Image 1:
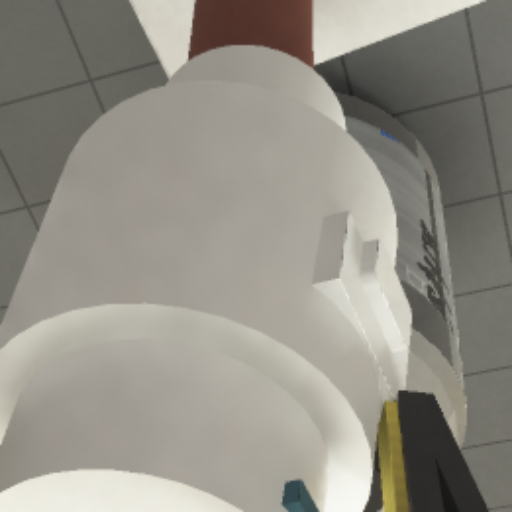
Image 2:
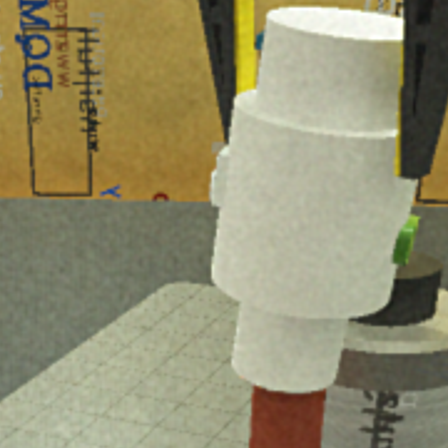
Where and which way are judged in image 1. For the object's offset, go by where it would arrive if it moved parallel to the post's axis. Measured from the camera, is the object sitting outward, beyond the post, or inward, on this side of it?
Inward
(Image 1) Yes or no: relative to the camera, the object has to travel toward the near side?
No
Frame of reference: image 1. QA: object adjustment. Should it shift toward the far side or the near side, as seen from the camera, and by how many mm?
Far side, 2.1 mm
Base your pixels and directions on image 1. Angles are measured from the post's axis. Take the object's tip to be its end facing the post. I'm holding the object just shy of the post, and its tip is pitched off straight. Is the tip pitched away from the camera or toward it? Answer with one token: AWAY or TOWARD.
TOWARD
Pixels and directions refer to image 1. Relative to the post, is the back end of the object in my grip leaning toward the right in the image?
No
